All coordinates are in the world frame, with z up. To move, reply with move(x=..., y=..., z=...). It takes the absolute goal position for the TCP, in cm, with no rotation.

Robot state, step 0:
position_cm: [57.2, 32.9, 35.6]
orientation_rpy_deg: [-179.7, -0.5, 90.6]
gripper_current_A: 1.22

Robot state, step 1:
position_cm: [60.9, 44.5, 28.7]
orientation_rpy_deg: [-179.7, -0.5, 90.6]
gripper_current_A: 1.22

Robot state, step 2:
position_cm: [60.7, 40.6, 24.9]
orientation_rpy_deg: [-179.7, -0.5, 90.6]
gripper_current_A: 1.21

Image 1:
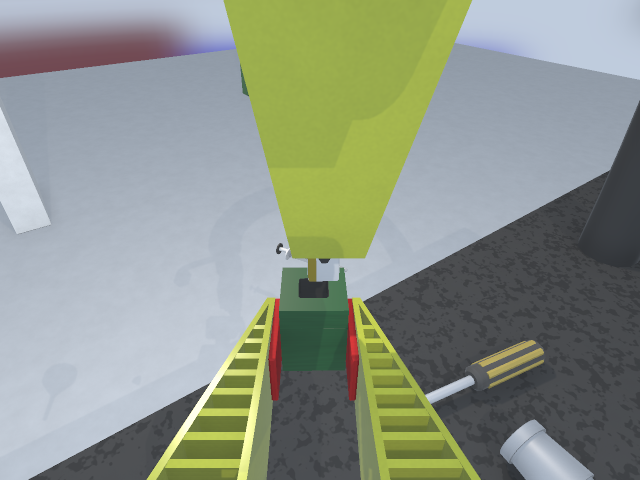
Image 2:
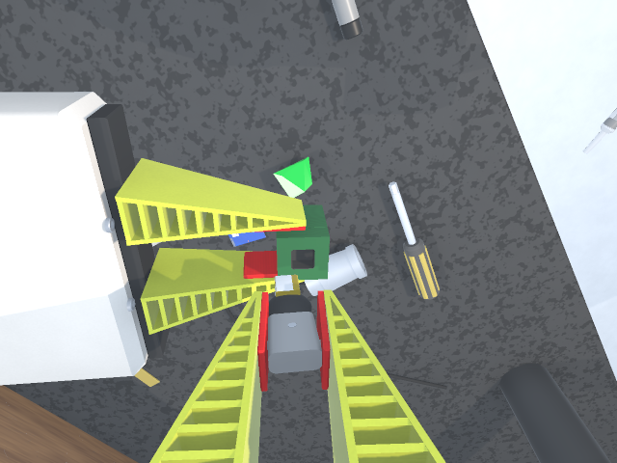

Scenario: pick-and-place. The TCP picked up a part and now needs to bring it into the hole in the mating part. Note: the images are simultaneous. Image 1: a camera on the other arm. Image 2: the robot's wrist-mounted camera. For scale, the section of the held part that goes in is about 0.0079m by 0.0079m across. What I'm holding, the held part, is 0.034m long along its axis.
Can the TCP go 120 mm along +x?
move(x=72.7, y=40.6, z=24.9)
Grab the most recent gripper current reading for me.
1.21 A
